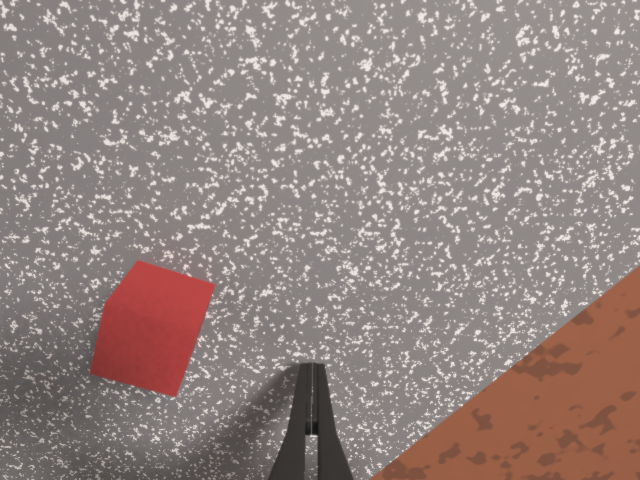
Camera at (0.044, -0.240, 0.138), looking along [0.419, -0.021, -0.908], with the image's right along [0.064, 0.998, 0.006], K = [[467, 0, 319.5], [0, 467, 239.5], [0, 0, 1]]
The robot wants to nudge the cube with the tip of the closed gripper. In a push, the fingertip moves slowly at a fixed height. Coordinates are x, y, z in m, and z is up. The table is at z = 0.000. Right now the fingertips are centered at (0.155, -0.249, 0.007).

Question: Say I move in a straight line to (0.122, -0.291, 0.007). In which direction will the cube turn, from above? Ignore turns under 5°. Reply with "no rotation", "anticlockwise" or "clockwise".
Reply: anticlockwise

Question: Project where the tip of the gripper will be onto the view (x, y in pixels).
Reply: (176, 298)

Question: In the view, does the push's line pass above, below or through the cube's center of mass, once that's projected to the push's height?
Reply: Above it

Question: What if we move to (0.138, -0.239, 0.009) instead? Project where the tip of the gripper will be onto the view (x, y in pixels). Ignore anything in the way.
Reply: (336, 331)

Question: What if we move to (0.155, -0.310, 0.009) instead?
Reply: (139, 382)

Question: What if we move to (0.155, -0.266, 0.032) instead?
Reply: (254, 428)
